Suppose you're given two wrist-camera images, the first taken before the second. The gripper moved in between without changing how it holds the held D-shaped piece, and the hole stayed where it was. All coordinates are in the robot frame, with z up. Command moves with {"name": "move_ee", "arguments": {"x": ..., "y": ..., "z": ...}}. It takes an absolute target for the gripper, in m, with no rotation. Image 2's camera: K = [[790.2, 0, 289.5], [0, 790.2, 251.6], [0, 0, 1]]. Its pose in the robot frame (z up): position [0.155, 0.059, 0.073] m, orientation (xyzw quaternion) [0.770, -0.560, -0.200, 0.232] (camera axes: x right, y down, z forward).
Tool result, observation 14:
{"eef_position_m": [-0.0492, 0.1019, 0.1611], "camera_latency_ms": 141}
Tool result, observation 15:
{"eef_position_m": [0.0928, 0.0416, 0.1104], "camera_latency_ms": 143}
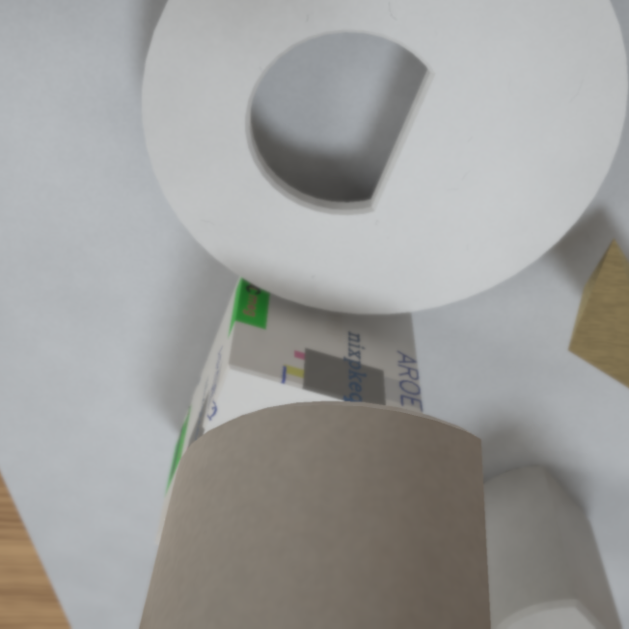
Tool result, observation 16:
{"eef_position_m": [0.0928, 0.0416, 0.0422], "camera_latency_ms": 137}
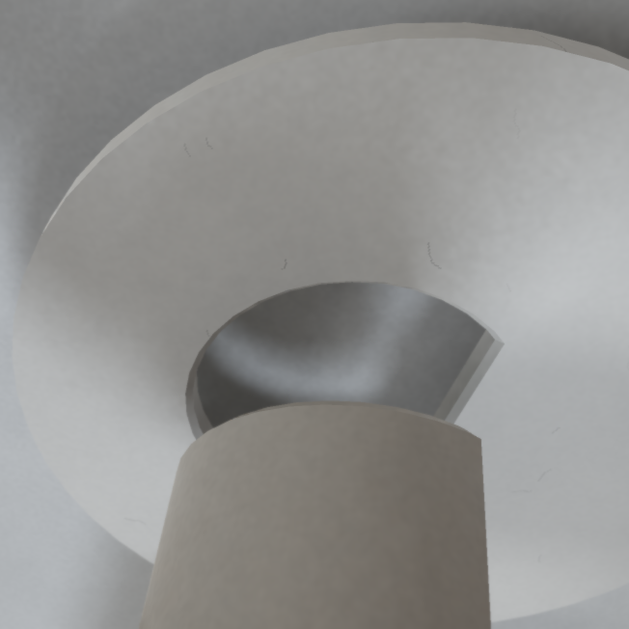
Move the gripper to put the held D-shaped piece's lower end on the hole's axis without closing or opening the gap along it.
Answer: {"name": "move_ee", "arguments": {"x": 0.0928, "y": 0.0416, "z": 0.0422}}

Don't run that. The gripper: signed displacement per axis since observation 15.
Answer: [0.0000, 0.0000, -0.0682]

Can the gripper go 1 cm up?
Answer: {"name": "move_ee", "arguments": {"x": 0.0928, "y": 0.0416, "z": 0.0522}}
